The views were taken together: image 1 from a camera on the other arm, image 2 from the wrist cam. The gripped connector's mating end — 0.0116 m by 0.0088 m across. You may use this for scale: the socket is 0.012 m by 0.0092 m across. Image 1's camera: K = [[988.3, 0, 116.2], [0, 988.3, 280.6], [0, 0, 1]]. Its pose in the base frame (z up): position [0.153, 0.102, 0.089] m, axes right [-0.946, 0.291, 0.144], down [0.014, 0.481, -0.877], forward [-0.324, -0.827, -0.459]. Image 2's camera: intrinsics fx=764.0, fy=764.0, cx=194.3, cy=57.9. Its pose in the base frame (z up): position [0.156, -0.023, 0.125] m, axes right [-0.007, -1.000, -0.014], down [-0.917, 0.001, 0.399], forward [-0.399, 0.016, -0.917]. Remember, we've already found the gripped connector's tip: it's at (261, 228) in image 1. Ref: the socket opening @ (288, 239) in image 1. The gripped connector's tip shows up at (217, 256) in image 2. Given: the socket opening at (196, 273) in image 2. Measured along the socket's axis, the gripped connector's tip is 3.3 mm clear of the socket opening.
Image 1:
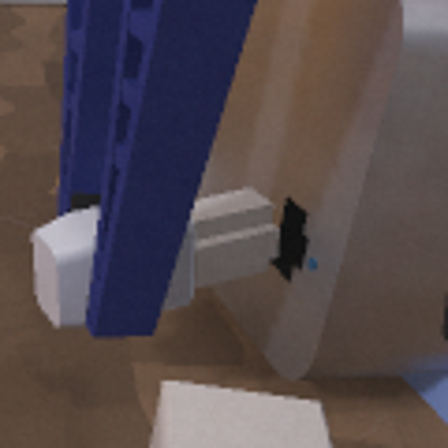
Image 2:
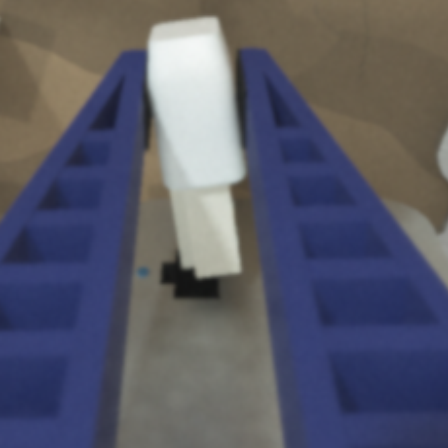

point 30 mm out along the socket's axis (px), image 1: (107, 239)
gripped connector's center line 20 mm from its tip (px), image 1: (148, 255)
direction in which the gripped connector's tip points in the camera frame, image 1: [0.91, -0.22, 0.35]
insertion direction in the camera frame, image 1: [0.94, -0.02, 0.33]
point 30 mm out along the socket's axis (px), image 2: (194, 103)
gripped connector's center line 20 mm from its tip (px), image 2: (200, 136)
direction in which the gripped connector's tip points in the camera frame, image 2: [0.14, 0.96, 0.24]
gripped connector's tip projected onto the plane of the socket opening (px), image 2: (217, 273)
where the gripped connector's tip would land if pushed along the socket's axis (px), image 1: (279, 228)
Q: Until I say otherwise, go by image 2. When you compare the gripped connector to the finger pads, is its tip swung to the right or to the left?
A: right
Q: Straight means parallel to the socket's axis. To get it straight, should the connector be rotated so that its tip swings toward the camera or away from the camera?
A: Away from the camera
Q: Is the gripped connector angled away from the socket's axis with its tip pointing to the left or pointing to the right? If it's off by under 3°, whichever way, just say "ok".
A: right
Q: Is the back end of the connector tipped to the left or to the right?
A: left
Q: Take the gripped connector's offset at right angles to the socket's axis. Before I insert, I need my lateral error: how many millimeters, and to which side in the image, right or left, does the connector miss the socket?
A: 3.3 mm, right
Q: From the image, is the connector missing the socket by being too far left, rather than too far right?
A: No
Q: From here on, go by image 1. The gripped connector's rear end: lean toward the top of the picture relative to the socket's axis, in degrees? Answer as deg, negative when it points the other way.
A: -12
